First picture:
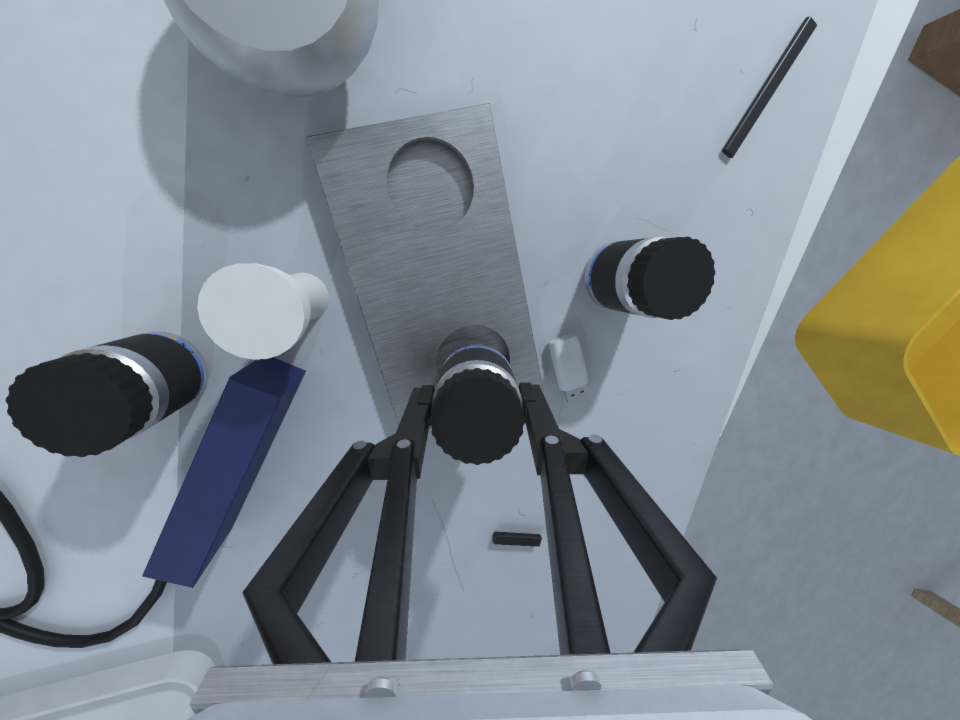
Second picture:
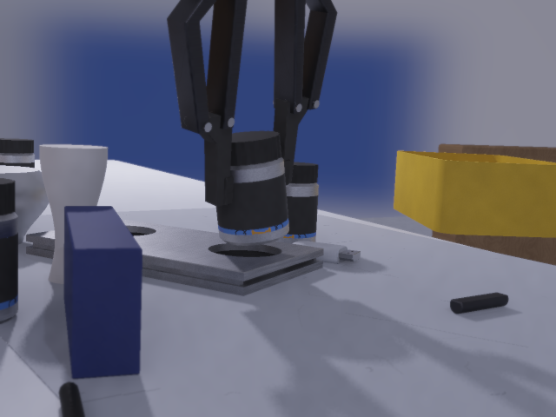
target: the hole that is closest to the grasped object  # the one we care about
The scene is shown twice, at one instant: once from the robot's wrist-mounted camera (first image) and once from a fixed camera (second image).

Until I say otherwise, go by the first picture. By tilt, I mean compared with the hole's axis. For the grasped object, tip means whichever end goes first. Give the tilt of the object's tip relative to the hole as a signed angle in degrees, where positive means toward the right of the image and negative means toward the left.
+10.2°
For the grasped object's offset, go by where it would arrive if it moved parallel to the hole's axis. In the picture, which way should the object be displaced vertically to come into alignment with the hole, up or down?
Up
